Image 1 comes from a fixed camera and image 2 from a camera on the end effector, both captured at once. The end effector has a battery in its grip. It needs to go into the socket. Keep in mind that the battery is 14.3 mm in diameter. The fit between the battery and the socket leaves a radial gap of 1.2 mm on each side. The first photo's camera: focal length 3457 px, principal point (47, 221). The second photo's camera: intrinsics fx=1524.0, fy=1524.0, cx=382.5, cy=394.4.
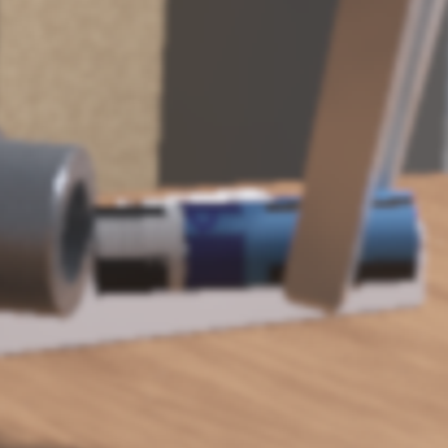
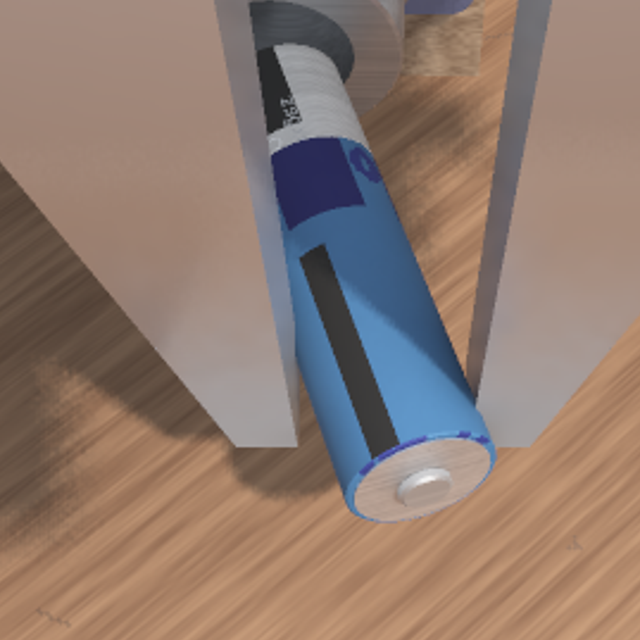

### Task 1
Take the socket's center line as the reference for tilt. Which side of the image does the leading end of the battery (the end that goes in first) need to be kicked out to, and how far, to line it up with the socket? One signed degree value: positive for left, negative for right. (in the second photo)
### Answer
-18°
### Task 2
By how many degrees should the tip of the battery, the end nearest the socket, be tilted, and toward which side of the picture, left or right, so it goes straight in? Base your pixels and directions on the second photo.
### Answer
18° to the right
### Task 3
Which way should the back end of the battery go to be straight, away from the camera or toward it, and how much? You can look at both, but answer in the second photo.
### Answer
Away from the camera, 6 degrees.
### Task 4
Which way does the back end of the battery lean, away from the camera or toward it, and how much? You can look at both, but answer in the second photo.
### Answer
Toward the camera, 6 degrees.
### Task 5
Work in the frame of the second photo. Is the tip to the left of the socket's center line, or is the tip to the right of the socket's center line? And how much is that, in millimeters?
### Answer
0 mm
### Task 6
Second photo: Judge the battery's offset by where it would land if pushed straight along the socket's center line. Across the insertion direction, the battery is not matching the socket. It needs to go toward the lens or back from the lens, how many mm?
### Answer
Toward the lens, 3 mm.
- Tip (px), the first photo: (92, 250)
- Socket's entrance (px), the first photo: (75, 232)
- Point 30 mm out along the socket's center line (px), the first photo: (265, 249)
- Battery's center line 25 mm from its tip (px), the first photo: (253, 244)
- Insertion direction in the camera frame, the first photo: [-0.96, -0.09, 0.26]
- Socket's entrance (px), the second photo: (275, 56)
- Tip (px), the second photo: (274, 93)
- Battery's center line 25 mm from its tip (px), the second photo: (342, 270)
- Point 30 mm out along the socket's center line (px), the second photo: (260, 295)
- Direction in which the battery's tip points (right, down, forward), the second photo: [-0.30, -0.80, 0.52]
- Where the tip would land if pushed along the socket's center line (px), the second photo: (275, 72)
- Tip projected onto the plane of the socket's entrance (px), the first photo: (74, 249)
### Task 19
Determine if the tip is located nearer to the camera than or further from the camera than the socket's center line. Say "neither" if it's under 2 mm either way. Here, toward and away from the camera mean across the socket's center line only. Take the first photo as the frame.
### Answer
neither
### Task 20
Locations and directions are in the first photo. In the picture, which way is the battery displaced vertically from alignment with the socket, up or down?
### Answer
Down
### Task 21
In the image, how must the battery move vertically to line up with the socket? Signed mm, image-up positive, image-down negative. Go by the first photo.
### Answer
+3 mm
